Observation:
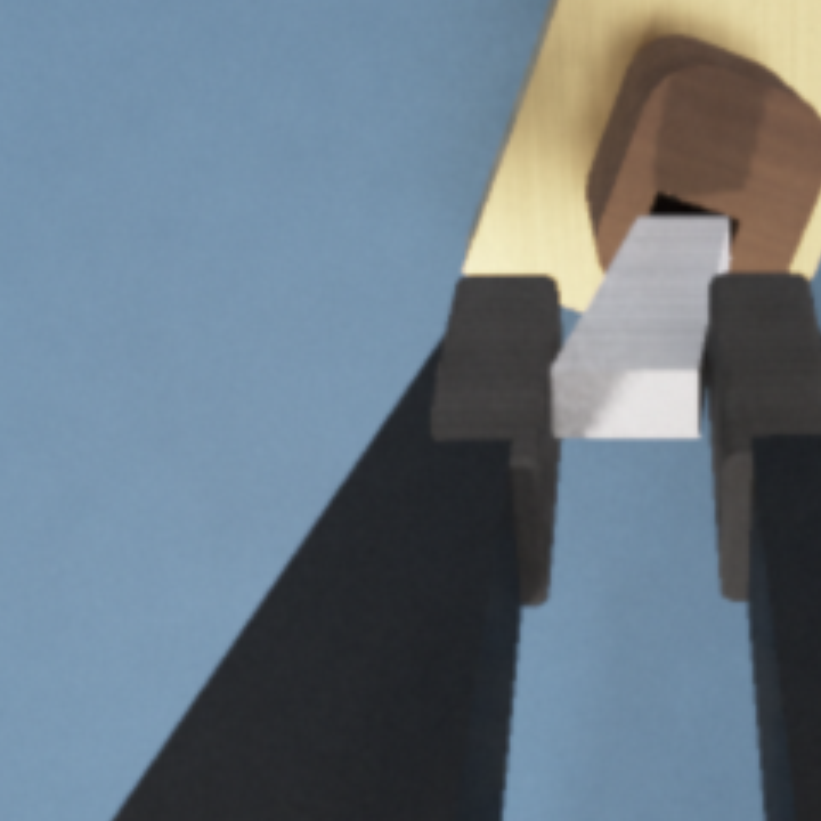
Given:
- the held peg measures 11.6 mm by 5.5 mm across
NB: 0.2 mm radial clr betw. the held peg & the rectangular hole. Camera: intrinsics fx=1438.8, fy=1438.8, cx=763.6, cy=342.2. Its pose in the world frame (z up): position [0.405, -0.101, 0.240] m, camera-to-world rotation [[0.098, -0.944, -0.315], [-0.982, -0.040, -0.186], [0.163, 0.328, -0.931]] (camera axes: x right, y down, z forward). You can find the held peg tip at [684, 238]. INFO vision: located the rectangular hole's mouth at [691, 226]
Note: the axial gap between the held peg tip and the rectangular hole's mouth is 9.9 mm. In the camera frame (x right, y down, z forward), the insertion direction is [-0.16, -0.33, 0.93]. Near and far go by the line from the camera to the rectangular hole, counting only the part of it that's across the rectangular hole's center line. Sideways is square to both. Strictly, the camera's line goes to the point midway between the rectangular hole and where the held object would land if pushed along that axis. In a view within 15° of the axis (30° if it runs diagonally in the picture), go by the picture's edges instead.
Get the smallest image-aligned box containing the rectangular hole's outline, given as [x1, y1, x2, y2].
[642, 191, 741, 260]
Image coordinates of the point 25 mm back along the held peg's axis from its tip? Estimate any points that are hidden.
[669, 278]
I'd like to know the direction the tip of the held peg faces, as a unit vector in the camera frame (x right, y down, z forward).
[0.01, -0.25, 0.97]
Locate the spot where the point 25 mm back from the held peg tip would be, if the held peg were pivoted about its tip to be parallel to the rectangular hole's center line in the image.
[708, 296]
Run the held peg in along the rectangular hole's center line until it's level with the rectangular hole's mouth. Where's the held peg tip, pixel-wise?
[675, 219]
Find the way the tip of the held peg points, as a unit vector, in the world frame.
[-0.07, -0.18, -0.98]
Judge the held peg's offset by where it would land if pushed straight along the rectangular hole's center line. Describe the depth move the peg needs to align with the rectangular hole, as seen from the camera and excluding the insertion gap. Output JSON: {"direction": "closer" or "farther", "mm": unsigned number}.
{"direction": "farther", "mm": 2}
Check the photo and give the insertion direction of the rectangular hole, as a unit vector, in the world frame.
[0.00, 0.00, -1.00]
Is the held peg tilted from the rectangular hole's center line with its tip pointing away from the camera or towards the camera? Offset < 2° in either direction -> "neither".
Away
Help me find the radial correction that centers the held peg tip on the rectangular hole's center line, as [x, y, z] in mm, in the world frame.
[-0.8, -2.2, 0.0]
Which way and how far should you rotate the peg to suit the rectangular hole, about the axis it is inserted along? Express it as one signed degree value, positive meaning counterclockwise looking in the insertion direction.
-22°
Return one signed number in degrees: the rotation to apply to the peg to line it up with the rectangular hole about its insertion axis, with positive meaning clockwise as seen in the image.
22
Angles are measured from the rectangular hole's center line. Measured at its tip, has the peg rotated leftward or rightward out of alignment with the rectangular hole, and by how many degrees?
Rightward, 7°
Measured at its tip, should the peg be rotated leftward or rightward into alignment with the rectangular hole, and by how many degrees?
Leftward, 7°
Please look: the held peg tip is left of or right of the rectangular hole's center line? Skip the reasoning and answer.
Left
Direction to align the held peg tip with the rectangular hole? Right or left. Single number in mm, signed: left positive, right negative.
-2
